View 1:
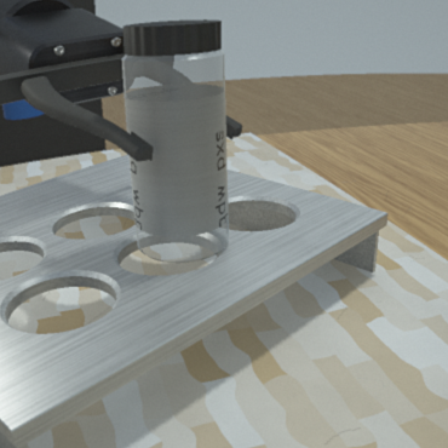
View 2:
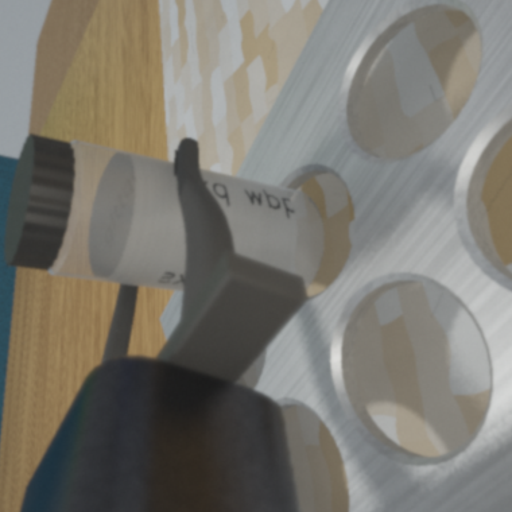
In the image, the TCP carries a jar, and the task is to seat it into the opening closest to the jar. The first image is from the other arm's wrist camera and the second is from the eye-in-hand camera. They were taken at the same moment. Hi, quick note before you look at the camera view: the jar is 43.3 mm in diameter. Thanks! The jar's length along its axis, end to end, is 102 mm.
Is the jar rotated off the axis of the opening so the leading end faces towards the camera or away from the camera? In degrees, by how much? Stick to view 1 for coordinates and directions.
0°

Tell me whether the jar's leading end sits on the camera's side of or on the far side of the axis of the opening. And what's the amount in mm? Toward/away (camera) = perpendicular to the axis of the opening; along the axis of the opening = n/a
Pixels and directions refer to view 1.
Far side, 4 mm

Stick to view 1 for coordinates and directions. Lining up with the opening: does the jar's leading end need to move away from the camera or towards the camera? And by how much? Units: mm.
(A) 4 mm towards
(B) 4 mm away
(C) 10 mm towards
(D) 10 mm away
A

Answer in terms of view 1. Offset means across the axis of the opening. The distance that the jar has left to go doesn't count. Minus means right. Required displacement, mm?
8 mm

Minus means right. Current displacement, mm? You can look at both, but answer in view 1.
-8 mm

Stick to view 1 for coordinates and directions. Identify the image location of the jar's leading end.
x=183, y=244

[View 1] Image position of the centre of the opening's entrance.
x=167, y=249

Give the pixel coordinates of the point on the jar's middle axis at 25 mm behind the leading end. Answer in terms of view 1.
x=180, y=194

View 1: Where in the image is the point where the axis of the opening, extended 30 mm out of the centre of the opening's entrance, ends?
x=162, y=188

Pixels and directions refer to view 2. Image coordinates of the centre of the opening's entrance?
x=301, y=232

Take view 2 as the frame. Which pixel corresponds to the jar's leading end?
x=287, y=246

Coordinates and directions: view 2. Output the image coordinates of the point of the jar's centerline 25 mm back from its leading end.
x=231, y=237

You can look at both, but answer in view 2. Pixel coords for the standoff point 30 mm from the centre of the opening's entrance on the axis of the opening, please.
x=232, y=219

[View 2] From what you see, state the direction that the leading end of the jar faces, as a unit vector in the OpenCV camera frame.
[0.92, 0.16, 0.36]

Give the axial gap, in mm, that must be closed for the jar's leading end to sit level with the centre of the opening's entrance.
0 mm

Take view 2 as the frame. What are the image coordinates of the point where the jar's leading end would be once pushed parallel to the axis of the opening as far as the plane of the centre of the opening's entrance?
x=287, y=246

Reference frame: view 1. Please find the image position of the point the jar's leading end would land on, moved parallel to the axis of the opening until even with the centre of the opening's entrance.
x=183, y=244
